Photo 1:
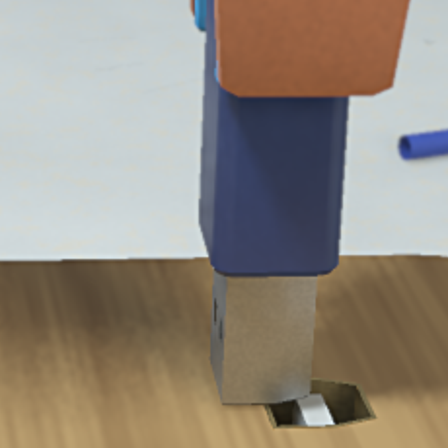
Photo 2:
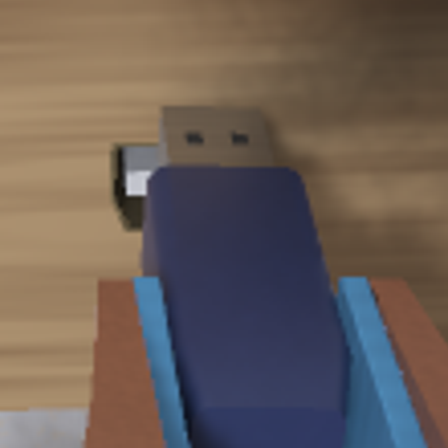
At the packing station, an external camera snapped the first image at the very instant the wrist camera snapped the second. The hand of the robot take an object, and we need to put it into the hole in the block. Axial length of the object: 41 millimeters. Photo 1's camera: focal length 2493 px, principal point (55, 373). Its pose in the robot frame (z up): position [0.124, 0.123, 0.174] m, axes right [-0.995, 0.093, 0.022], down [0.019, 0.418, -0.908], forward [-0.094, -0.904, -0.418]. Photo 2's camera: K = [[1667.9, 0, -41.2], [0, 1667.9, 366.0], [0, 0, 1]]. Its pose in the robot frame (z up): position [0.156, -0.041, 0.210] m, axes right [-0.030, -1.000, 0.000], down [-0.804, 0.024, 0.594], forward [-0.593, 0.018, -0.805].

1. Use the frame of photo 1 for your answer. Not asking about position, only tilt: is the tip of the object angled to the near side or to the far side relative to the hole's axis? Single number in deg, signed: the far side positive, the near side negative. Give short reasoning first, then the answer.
If it were straight, the object would be seen about 65° from end-on
It's seen about 63° from end-on
Its tail end leans 65 - 63 = 2° to the near side, so its tip points to the far side
Answer: +2

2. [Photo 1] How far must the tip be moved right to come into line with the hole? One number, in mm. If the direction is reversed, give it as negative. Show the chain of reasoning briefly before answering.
Tip at (260, 383), hole at (315, 402)
Gap along the axis ≈ 0.3 mm
Pushed straight in, it lands at (259, 387)
Its miss has a component of 56.8 px left
Scale that way ≈ 12.4 px/mm
Offset = 56.8 / 12.4 = 4.6 mm
Answer: +4.6

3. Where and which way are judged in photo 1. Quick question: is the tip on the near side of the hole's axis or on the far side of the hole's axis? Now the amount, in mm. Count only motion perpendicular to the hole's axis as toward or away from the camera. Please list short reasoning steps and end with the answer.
Photo 1: tip at (260, 383), hole at (315, 402)
Photo 2: tip at (206, 145), hole at (166, 187)
Let g be the gap along the axis, d the offset away from photo 1's camera, and s the offset to the right in photo 1
s ≈ -4.6 mm
In photo 1 it looks 1.2 mm out along the axis: 0.91 g + 0.42 d + 0.01 s = 1.2
In photo 2 it looks 3.9 mm across the axis (right is positive): 0.91 d - 0.4 s = 3.9
Solving: g = 0.3 mm, d = 2.3 mm
Answer: Far side, 2.3 mm

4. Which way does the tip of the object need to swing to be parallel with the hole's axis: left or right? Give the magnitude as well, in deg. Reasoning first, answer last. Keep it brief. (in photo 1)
Tip at (260, 383)
20 mm back along its center line: (271, 154)
If it were straight, that would be at (274, 151)
The difference has a component of 2.4 px left
At about 12.88 px/mm, that's 2.4 / 12.88 = 0.2 mm
Its tail end leans asin(0.2 / 20) = 1° that way, so its tip points right
Answer: Left, 1°

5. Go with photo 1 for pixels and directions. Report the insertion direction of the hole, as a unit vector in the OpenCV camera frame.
[-0.02, 0.91, 0.42]

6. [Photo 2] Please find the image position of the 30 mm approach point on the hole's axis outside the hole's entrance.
(209, 408)

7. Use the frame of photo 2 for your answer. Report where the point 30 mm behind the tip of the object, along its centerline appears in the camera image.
(245, 357)

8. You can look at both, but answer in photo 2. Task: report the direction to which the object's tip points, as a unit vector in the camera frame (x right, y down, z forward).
[0.03, -0.58, 0.81]

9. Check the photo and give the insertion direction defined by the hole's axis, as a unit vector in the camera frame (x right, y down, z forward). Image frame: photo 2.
[0.00, -0.59, 0.80]

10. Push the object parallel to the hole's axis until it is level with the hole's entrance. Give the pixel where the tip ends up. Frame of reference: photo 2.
(206, 143)
